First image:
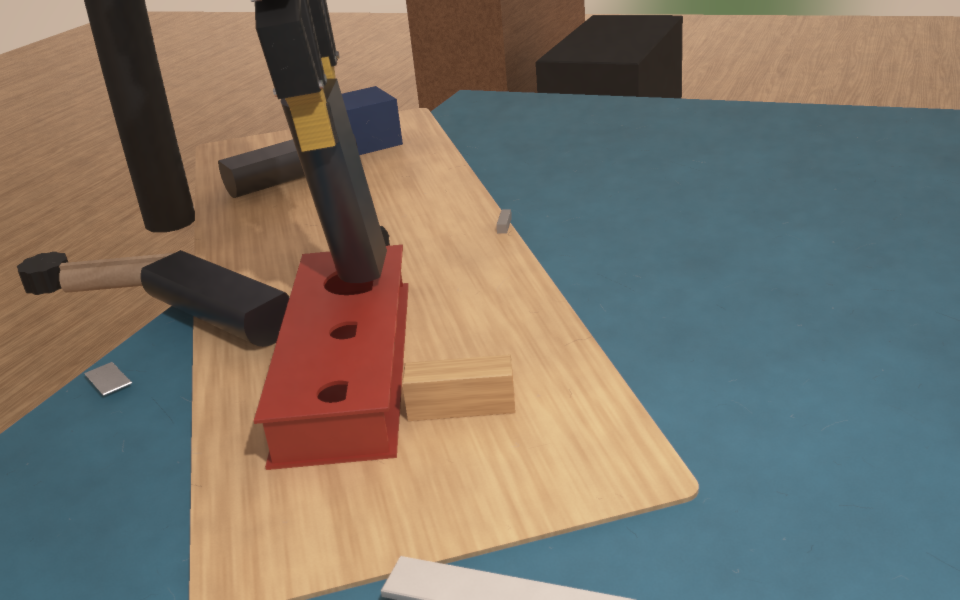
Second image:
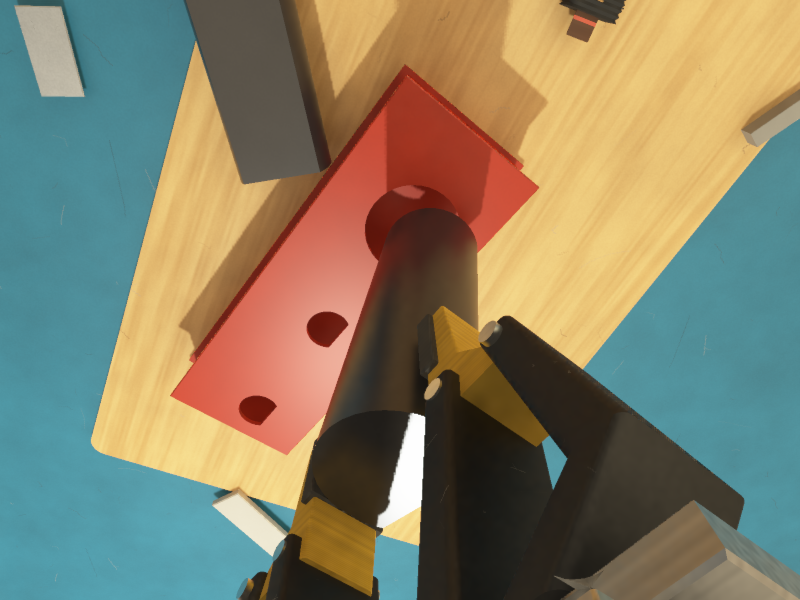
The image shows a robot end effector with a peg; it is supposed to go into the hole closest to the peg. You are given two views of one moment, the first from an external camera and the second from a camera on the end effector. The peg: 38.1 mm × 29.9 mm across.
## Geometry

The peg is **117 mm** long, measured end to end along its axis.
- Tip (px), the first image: (367, 265)
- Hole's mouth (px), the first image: (355, 279)
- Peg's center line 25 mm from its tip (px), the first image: (356, 231)
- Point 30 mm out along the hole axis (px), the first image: (347, 236)
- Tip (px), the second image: (430, 252)
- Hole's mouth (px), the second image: (412, 231)
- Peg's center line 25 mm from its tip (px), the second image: (426, 281)
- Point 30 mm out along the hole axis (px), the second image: (415, 264)
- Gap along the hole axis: 0.9 cm
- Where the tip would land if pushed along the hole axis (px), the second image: (429, 243)
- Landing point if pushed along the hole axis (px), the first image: (369, 278)
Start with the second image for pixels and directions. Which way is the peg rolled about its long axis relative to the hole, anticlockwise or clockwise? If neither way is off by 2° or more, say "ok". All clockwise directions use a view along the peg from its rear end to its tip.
Clockwise
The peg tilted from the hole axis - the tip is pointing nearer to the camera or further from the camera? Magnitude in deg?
1° further
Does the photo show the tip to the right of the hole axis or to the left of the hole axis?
Right
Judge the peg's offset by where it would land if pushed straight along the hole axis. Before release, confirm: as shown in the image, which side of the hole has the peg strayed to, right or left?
Right
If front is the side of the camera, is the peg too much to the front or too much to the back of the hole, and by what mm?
Too much to the back, 6 mm.
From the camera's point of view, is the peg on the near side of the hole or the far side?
The far side.
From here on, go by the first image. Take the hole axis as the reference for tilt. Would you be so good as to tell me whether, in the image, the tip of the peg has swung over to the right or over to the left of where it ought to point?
It has swung 7° over to the right.
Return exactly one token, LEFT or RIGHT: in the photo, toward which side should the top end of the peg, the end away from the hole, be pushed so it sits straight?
RIGHT
